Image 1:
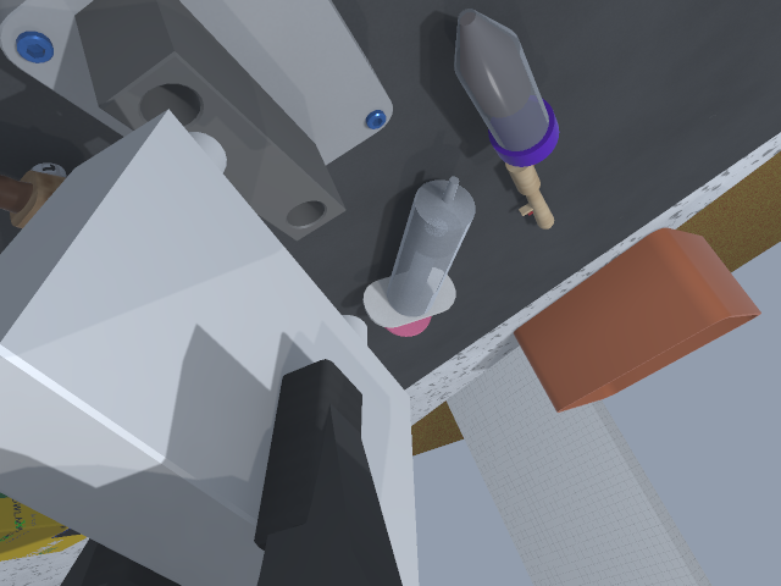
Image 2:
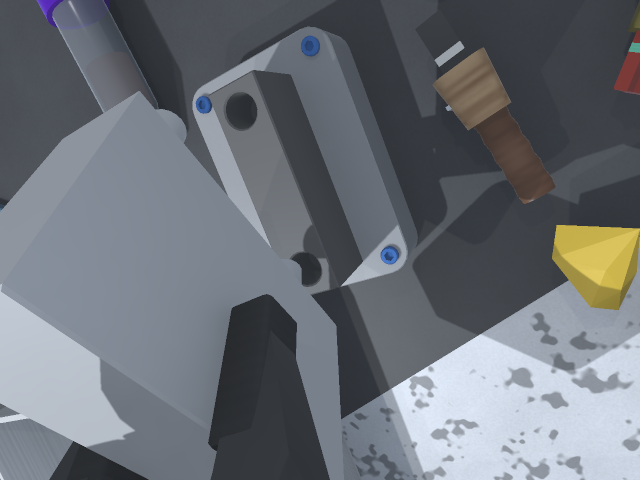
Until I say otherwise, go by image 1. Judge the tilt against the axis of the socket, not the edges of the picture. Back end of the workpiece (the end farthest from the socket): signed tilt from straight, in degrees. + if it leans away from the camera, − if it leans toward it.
-26°
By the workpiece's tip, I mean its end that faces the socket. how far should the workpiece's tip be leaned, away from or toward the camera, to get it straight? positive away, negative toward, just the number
-26°
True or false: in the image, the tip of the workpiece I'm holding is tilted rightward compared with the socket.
True
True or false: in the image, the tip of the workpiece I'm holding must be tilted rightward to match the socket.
False
